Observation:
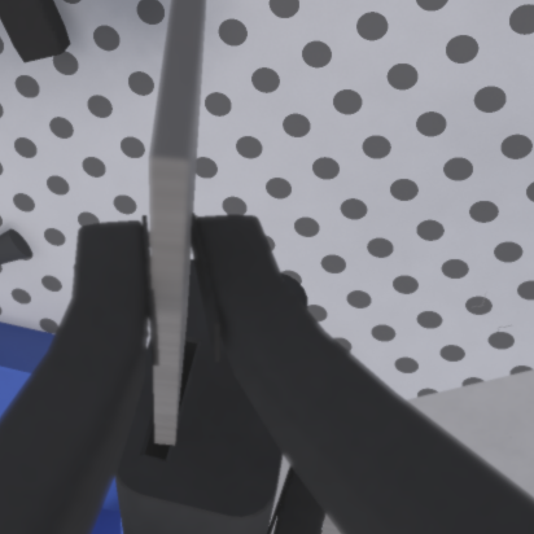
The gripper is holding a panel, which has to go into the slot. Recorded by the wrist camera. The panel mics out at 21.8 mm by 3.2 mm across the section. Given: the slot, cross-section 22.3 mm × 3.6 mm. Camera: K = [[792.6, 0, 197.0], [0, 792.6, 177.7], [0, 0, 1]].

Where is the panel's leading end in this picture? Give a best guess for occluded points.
(171, 378)

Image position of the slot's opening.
(172, 394)

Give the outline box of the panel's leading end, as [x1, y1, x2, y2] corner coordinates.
[155, 317, 186, 445]

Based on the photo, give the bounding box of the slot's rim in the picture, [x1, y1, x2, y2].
[144, 337, 197, 458]

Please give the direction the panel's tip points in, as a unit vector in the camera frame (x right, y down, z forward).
[-0.04, 0.58, 0.82]

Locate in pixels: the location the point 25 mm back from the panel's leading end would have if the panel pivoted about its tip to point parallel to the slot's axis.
(170, 290)

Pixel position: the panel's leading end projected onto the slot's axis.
(172, 377)

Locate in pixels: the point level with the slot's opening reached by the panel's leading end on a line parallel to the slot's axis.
(172, 395)

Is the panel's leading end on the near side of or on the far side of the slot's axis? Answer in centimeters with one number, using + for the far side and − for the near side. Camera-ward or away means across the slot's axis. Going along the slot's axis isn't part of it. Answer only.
-0.02

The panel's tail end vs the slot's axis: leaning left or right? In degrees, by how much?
Right, 1.0 degrees

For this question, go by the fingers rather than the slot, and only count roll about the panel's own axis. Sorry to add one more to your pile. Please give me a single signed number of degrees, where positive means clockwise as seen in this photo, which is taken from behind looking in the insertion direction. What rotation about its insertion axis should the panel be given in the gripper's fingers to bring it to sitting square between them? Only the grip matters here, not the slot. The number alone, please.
-9.8

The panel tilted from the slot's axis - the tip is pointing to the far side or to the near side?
Far side

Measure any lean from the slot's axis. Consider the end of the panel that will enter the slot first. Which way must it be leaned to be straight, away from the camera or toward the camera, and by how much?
Toward the camera, 8.1°

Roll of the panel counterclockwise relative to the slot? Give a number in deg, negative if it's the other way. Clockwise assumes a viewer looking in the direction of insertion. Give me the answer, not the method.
9.0

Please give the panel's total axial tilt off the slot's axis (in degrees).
8.2 degrees
